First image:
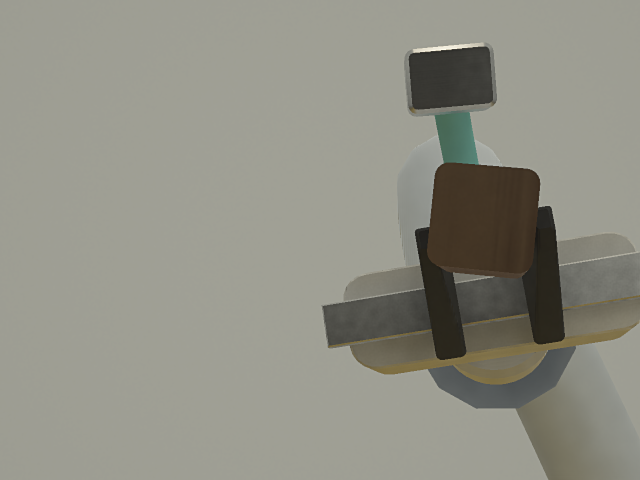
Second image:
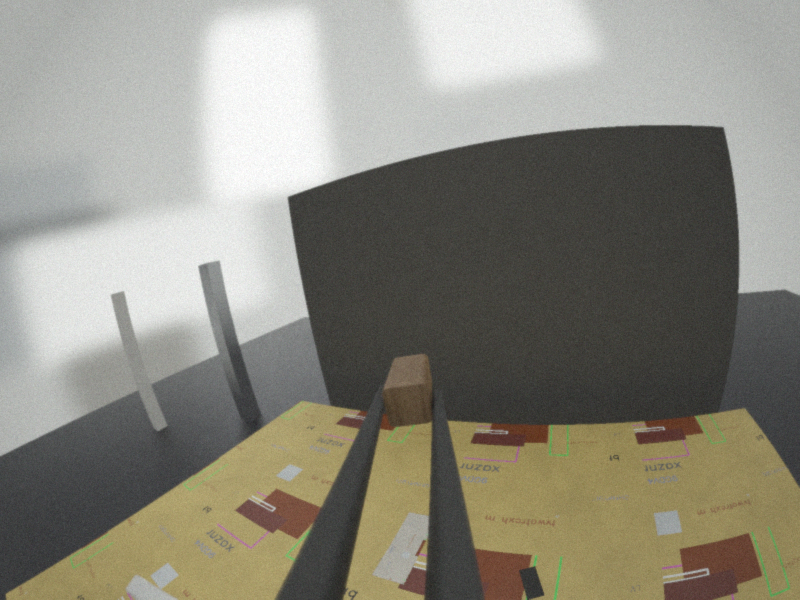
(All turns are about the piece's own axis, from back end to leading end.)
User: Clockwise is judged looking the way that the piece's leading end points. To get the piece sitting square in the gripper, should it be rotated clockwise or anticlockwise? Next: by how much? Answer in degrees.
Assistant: 15.6 deg clockwise
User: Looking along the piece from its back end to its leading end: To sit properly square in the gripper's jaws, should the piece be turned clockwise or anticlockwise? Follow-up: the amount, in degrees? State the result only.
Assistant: 15.6 deg clockwise
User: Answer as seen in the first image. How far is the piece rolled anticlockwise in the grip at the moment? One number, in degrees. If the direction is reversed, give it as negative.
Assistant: -15.6
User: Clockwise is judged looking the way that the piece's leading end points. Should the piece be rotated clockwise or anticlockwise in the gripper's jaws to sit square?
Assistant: clockwise
